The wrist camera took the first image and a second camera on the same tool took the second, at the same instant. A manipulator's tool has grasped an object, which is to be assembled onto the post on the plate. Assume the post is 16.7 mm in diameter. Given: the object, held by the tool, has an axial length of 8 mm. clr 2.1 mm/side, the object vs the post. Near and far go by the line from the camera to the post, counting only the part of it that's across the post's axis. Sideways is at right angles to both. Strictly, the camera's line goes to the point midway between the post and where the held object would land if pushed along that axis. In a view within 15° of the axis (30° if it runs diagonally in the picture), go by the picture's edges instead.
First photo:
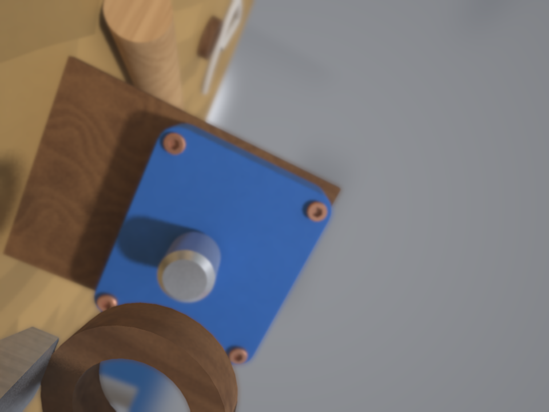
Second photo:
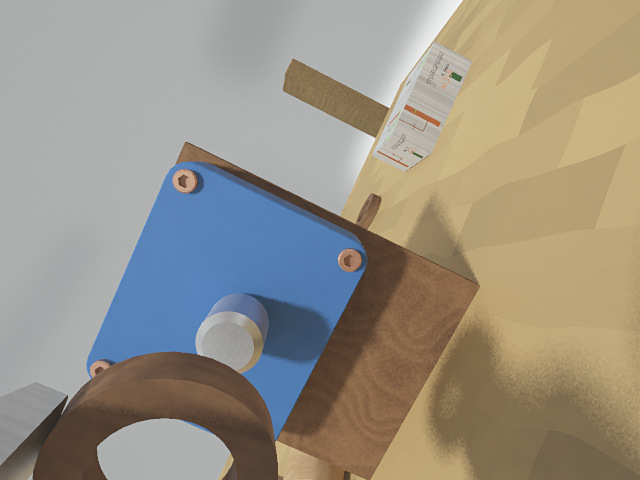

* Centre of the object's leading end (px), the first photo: (152, 382)
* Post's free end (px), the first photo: (184, 280)
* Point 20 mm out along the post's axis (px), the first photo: (168, 319)
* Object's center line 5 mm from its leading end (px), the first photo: (139, 401)
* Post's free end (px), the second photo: (227, 346)
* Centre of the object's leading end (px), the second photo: (169, 447)
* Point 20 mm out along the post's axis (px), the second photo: (209, 387)
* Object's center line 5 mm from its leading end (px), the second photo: (164, 469)
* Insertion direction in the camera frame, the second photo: [-0.01, -0.18, 0.98]
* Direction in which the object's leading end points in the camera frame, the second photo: [-0.18, -0.22, 0.96]
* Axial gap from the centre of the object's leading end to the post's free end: 0.0401 m
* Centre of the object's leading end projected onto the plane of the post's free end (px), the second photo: (220, 344)
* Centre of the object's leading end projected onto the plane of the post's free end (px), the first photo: (191, 282)
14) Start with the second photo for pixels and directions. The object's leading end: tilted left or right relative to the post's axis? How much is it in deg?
Left, 10°
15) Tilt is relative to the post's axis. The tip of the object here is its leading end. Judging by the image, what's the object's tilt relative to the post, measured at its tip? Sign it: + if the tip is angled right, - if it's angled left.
-10°
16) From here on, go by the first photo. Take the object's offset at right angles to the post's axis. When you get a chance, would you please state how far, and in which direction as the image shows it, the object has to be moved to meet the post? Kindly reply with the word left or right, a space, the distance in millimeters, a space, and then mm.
left 1.9 mm
